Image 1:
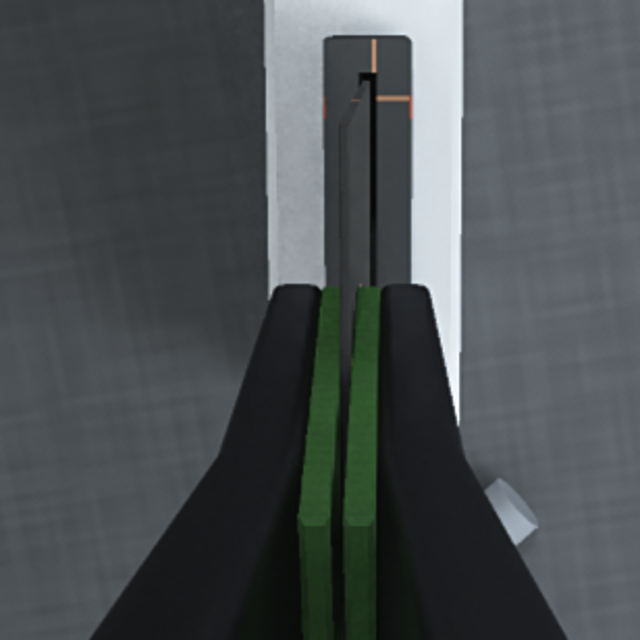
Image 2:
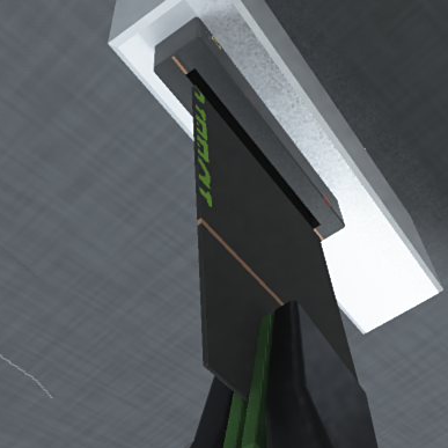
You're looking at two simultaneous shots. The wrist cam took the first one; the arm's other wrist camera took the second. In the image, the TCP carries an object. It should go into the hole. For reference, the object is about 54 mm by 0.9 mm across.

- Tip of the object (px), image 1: [367, 260]
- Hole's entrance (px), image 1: [368, 252]
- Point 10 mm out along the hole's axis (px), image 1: [366, 264]
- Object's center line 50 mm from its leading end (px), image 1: [358, 342]
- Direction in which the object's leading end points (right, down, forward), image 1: [0.00, -0.16, 0.99]
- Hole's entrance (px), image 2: [259, 156]
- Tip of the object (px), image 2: [261, 169]
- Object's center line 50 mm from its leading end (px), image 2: [286, 302]
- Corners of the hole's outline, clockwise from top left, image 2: [185, 74], [194, 68], [321, 224], [312, 229]
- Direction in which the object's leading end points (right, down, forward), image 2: [-0.16, -0.64, 0.76]
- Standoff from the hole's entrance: 6 mm
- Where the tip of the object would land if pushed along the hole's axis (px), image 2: [259, 156]
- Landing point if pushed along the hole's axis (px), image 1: [367, 252]
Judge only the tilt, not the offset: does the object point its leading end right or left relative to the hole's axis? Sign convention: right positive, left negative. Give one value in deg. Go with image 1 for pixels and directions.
0
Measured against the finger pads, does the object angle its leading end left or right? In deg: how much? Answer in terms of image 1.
0°
